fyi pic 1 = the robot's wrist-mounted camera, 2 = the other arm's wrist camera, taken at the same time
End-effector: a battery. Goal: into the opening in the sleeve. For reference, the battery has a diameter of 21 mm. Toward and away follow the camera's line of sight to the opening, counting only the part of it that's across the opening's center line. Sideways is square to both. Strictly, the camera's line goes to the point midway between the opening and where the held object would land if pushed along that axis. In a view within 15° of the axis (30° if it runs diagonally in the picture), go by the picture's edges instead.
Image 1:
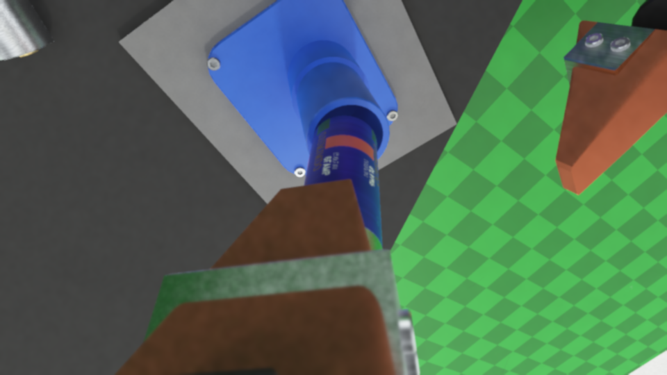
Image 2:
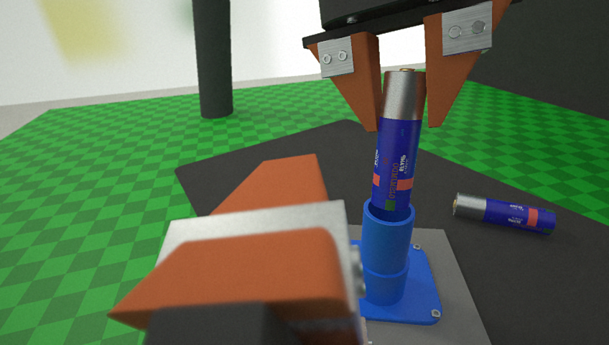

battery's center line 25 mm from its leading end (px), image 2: [395, 160]

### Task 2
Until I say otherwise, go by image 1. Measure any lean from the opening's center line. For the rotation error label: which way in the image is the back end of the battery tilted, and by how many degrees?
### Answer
Left, 13°
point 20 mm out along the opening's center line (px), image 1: [361, 169]
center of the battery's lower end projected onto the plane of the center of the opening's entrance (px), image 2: [389, 206]
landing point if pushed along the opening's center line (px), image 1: [343, 141]
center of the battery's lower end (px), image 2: [389, 203]

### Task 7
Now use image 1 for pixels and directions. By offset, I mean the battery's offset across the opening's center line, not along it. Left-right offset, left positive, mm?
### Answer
1.9 mm

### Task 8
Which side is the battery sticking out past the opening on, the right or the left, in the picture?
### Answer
left
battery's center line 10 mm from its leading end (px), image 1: [343, 161]
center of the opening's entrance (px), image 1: [348, 138]
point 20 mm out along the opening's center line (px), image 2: [393, 178]
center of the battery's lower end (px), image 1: [344, 144]
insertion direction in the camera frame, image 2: [0.04, 0.86, 0.51]
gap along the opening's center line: 2.2 mm
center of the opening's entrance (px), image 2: [389, 208]
